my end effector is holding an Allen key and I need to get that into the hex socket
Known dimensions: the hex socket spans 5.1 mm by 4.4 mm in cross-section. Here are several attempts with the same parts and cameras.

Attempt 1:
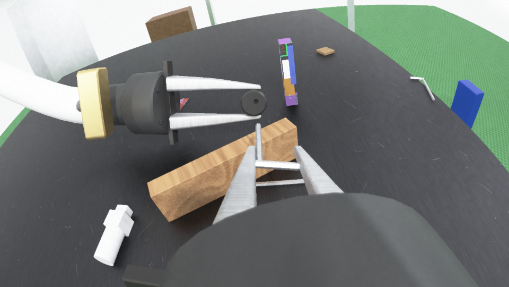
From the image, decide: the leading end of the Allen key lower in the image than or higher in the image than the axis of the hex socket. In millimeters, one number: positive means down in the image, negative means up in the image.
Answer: +8.5
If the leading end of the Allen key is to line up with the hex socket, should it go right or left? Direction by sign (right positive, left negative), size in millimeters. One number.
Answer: -0.9
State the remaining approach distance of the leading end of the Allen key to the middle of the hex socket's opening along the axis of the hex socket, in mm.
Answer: Unclear when looking along the axis: roughly 40 to 66 mm. A side view would help.

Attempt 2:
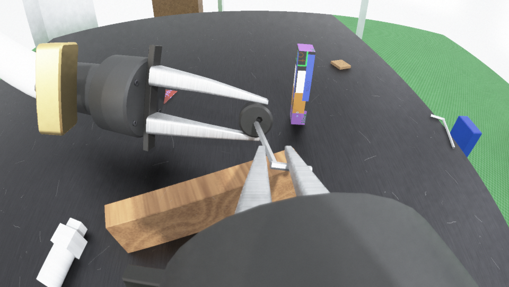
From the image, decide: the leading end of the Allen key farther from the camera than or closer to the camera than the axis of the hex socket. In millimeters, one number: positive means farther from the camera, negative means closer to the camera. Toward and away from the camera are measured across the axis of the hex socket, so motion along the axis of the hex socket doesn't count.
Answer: +2.1
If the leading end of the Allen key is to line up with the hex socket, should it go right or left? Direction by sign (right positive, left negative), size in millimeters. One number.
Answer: +2.5
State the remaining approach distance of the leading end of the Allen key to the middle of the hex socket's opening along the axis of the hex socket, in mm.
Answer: Unclear from this far: roughly 0 to 6 mm. A closer look would help.

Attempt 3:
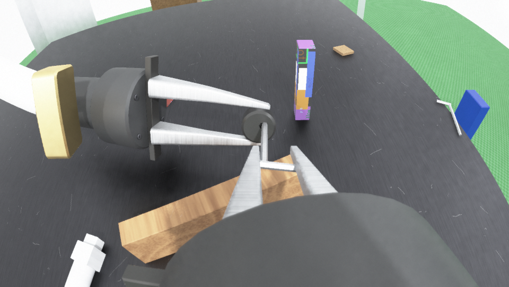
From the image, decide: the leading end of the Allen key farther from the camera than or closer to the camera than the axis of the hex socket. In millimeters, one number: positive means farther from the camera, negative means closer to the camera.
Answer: -0.9
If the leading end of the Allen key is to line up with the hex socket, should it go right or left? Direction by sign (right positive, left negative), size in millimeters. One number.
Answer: -2.0
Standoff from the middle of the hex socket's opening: 0.2 mm

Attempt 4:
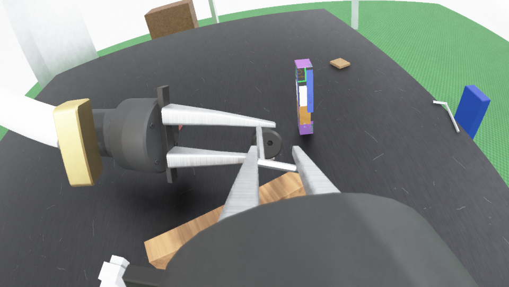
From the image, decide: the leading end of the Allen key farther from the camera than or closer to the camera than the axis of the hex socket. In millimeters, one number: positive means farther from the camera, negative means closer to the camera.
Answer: -18.2
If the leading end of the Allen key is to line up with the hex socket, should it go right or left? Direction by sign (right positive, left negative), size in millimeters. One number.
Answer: +7.1
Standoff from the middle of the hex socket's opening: 12.1 mm

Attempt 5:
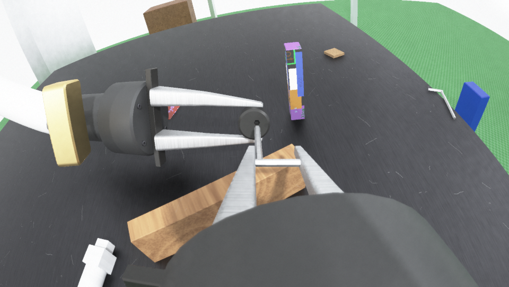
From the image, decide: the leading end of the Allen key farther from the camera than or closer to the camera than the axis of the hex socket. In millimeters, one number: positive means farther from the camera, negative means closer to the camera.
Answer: 0.0
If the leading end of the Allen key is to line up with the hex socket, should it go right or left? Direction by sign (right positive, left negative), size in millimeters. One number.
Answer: 0.0
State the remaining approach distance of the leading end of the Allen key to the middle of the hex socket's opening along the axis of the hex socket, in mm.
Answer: Unclear from this far: roughly 0 to 17 mm. A closer look would help.
